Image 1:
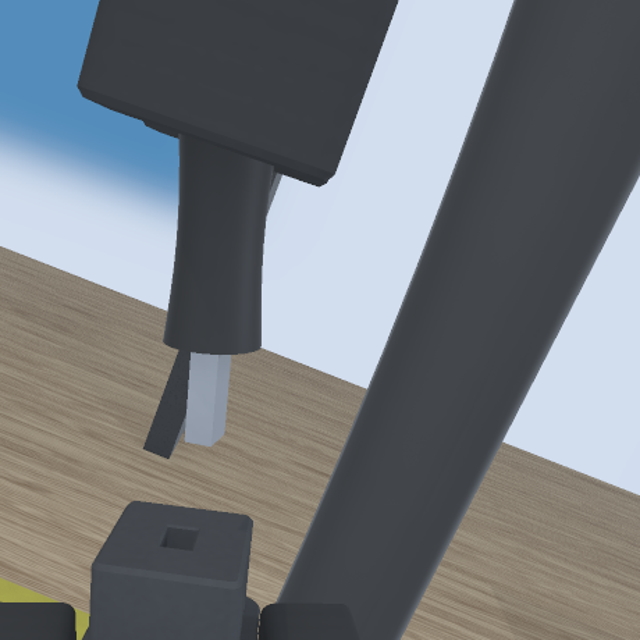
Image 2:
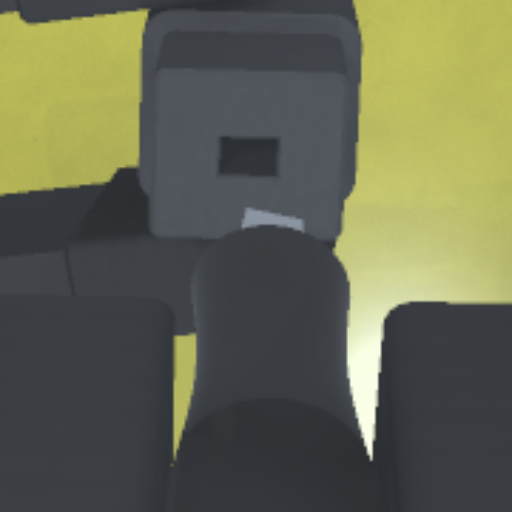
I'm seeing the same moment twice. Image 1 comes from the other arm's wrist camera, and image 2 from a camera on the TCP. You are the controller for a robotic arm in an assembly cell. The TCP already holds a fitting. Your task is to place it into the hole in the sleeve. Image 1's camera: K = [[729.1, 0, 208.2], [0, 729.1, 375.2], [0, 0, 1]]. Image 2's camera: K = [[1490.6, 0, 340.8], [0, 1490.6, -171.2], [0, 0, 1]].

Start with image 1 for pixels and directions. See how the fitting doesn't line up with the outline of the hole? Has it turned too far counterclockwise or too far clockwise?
clockwise
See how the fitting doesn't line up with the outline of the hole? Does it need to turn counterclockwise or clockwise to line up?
counterclockwise
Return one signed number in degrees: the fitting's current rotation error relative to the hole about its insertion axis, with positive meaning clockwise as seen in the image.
11
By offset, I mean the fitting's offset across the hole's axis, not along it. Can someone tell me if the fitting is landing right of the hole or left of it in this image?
It's landing right of it.
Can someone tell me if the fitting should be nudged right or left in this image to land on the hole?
It should be nudged left.
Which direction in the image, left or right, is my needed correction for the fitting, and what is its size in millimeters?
Left, 1.6 mm
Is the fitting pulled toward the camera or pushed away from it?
pushed
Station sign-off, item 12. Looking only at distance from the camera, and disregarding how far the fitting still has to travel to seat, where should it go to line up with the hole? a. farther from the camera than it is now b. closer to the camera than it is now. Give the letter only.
b
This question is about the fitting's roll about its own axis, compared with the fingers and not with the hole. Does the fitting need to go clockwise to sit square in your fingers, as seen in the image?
No
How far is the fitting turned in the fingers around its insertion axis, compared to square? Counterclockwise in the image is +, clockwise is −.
-11°
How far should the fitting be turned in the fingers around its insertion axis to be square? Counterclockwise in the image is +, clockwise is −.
11°
